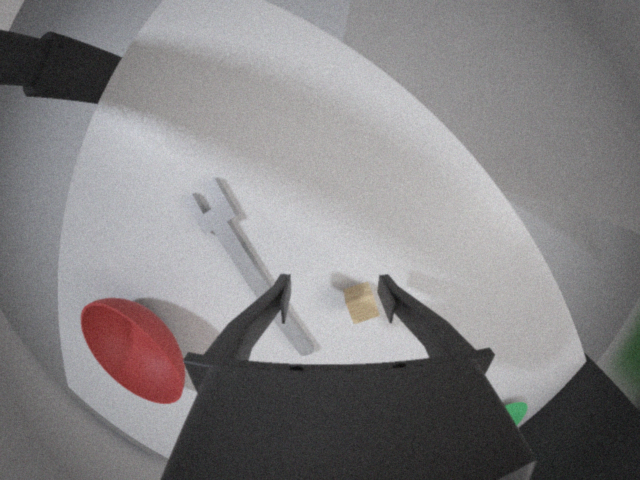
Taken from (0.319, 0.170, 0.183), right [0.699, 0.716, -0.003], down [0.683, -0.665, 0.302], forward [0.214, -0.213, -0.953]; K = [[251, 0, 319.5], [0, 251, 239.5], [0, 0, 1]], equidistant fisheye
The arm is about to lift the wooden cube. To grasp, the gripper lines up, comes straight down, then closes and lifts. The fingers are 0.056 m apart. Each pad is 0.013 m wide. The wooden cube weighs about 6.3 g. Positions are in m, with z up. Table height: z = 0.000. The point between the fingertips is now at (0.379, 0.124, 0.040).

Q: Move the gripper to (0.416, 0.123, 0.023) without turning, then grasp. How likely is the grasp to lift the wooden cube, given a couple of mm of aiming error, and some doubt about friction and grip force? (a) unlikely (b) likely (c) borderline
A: c

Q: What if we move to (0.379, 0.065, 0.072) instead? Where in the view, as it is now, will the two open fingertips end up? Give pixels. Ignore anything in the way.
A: (224, 360) and (312, 366)
